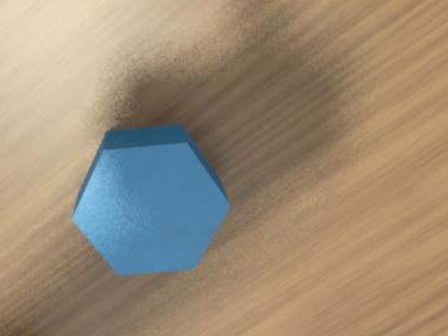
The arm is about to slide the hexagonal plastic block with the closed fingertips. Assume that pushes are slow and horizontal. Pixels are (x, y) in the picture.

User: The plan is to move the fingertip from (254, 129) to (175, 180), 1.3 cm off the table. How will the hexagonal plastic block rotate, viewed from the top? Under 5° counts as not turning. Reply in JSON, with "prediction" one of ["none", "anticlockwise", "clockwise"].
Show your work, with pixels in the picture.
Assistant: In the picture, it goes mostly left.
The center of mass is at (150, 199).
The push's line passes through the center of mass.
Pushing left, through the center of mass, slides it with almost no turn.
Answer: {"prediction": "none"}
